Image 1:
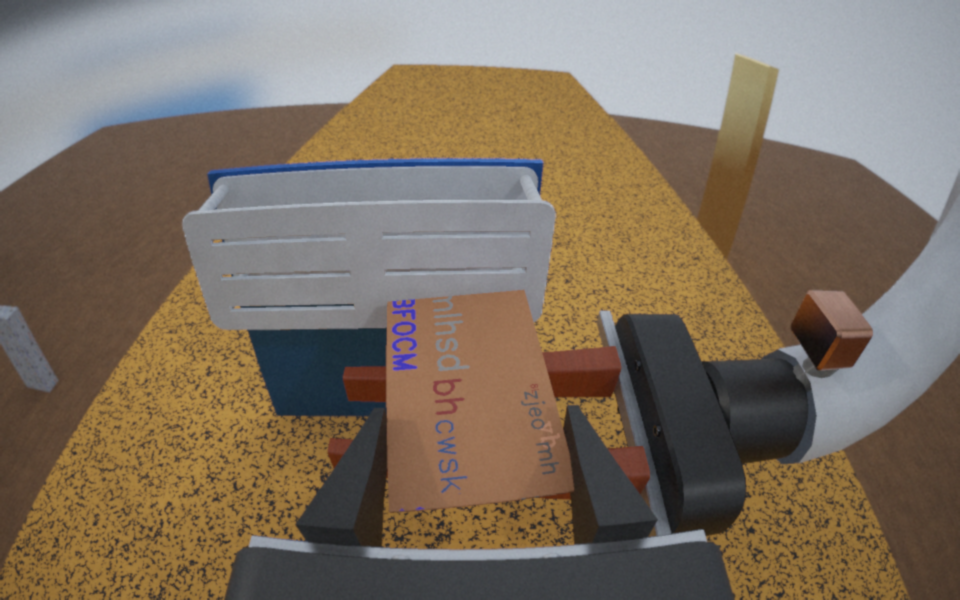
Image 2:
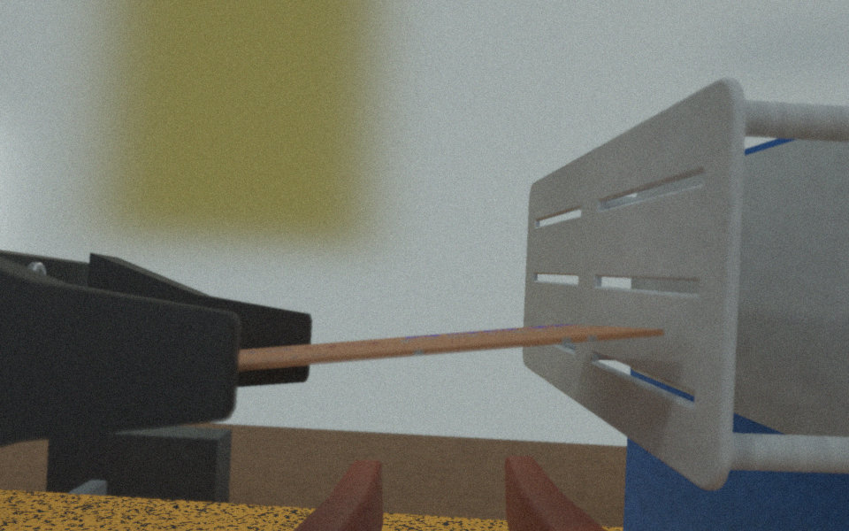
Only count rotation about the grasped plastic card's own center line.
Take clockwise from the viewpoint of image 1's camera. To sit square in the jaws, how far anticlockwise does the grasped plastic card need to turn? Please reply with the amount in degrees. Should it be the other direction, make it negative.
1
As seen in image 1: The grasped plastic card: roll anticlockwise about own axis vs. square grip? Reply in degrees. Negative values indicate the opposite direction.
-1
